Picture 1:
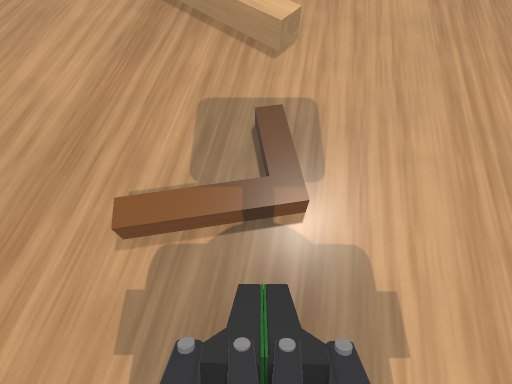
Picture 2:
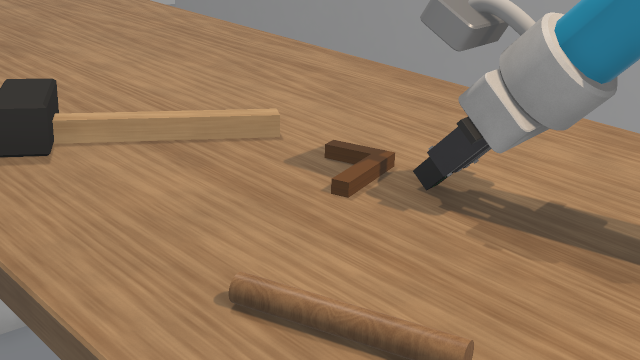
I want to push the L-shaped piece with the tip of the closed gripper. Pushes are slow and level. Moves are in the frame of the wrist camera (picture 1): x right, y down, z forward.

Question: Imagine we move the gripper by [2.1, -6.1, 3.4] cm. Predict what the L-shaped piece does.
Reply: It slides, and turns counterclockwise by about 30° (seen from above).
